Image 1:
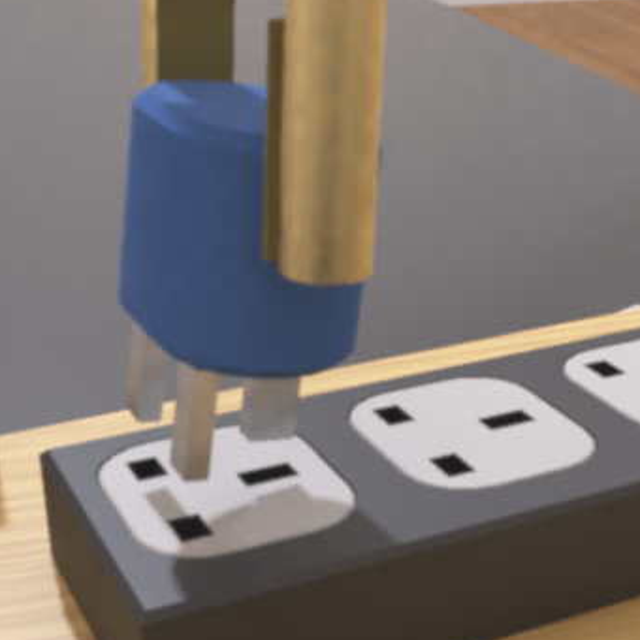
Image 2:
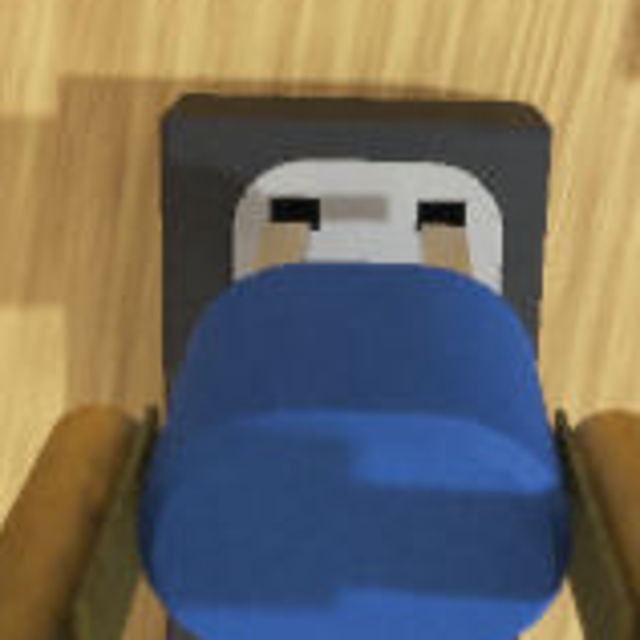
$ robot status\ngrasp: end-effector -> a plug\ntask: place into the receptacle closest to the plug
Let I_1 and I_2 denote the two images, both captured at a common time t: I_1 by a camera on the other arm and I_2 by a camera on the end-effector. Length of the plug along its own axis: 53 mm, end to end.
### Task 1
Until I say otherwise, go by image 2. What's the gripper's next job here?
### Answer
Tilt the plug's tail end 9° to the near side, pivoting on its leading end. Then guide it straight in.
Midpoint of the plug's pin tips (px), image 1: (222, 439)
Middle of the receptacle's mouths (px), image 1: (224, 484)
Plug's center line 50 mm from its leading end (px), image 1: (255, 129)
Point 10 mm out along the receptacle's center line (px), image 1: (220, 428)
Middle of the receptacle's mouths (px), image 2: (366, 275)
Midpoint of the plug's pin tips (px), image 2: (363, 294)
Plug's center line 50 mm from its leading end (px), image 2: (354, 538)
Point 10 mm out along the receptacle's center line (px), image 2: (366, 299)
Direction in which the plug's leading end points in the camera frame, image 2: [0.01, -0.36, 0.93]
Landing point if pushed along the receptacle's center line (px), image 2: (363, 275)
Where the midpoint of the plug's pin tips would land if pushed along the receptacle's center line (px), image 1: (225, 485)
